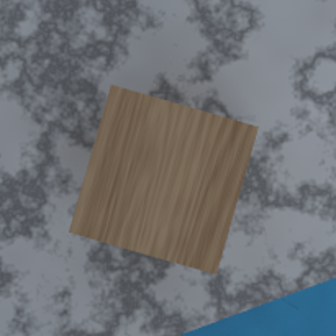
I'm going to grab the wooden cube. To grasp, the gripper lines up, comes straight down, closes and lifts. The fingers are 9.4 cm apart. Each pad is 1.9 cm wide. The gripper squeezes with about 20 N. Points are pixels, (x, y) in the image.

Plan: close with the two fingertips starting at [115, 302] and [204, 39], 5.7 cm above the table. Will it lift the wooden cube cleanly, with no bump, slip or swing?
No.
